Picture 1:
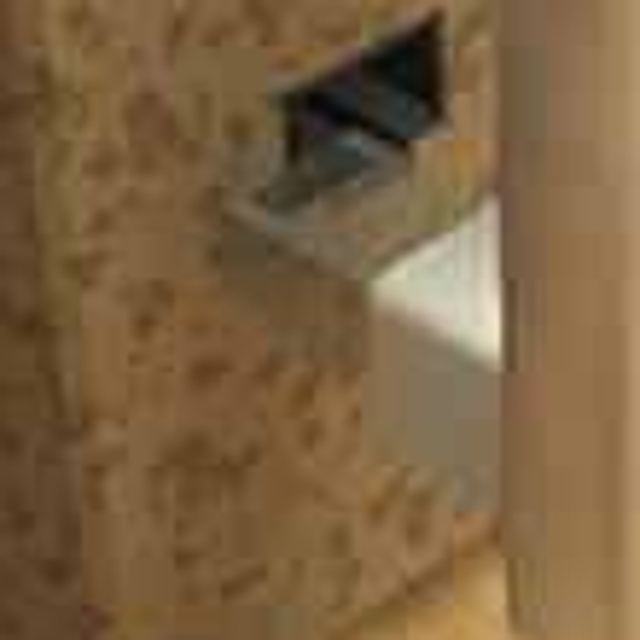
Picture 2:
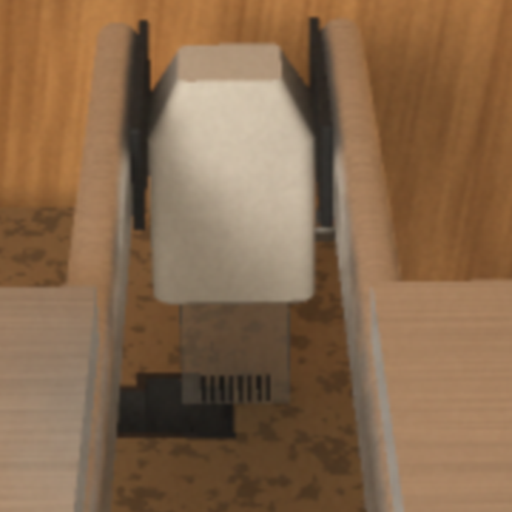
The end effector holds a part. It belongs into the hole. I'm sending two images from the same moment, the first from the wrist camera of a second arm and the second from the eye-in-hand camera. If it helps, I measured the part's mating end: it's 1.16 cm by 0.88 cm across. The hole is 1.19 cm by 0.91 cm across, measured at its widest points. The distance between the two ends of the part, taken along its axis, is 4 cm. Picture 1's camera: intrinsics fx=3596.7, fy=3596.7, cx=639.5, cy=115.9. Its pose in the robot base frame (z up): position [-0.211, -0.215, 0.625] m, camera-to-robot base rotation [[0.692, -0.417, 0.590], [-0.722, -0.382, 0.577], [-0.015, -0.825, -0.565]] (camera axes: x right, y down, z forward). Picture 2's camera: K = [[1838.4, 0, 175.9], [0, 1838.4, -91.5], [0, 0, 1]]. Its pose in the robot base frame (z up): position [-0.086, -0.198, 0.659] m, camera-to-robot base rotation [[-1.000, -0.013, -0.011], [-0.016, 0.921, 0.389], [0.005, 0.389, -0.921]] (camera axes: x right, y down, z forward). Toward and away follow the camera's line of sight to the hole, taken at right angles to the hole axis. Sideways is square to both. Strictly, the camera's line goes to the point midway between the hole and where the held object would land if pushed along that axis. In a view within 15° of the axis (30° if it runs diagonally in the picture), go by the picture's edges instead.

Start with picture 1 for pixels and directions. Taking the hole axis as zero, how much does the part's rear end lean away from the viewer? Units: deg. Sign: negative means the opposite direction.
2
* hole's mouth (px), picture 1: (366, 108)
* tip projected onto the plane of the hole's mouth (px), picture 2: (235, 389)
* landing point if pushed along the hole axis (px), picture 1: (285, 208)
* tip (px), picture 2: (235, 386)
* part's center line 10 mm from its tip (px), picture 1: (404, 272)

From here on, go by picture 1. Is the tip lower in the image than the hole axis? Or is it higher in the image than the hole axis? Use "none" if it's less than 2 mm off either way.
lower

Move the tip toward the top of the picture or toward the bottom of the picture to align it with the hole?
up
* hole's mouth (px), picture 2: (169, 411)

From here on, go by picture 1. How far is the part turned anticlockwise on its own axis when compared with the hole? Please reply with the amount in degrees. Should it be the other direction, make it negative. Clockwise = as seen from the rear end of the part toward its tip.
-1
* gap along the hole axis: 0.4 mm
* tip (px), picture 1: (289, 210)
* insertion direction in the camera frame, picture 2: [-0.02, 0.92, 0.39]
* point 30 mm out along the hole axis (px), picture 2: (174, 170)

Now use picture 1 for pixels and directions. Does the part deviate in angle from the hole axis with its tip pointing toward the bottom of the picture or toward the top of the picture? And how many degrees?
2° down

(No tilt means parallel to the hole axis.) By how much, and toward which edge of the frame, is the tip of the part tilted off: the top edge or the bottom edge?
2° toward the bottom edge

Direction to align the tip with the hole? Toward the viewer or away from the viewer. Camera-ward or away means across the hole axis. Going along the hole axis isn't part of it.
away

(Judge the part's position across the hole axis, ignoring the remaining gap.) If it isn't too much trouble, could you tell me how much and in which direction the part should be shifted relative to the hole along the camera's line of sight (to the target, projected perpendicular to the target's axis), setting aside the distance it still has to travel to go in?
2.0 mm away from the camera

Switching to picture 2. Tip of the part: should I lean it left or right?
Left.

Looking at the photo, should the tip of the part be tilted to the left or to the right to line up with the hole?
To the left.

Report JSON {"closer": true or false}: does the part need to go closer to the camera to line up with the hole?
{"closer": true}

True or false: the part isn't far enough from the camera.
False

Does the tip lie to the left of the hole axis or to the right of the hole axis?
right
